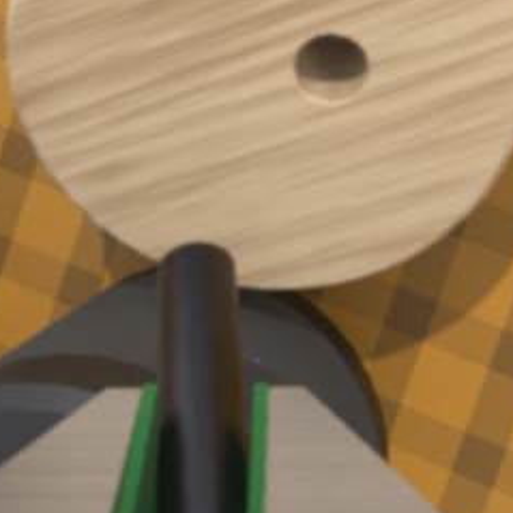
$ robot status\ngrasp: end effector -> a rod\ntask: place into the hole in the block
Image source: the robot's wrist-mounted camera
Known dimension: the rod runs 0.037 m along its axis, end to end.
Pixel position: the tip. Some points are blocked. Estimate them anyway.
[197, 262]
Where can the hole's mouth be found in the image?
[331, 69]
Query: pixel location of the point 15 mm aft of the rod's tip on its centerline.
[200, 388]
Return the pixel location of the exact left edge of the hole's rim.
[294, 63]
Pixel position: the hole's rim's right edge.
[367, 76]
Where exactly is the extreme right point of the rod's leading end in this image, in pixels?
[227, 264]
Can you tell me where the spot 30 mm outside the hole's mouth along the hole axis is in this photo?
[317, 209]
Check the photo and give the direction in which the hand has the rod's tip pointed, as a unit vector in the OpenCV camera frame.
[-0.09, -0.58, 0.81]
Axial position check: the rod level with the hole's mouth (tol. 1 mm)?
no
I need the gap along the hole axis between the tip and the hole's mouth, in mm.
26.8
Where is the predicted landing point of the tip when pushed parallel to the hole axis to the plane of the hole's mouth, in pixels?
[229, 133]
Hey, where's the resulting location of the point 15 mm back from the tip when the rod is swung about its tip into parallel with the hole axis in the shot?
[172, 361]
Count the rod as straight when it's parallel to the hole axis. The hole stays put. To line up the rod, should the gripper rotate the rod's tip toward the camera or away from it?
Rotate the tip 11° away from the camera.
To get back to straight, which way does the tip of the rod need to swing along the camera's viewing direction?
Away from the camera
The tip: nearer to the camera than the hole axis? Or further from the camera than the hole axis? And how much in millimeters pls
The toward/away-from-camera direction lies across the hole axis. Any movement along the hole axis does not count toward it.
10.7 mm further
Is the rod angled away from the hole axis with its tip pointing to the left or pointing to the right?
left
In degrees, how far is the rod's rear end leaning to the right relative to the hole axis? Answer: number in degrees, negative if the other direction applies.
+11
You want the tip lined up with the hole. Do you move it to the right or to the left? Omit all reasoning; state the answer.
right
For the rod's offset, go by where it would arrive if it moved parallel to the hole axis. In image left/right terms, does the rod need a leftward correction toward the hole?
No
